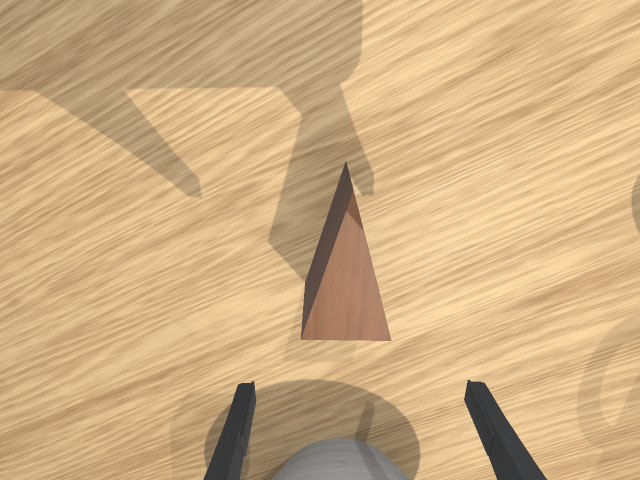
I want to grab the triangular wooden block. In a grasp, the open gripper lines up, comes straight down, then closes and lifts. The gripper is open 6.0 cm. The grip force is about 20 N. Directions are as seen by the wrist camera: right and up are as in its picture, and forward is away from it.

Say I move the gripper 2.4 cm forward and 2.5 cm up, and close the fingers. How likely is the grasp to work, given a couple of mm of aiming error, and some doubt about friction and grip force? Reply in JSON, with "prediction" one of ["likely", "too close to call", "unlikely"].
{"prediction": "too close to call"}
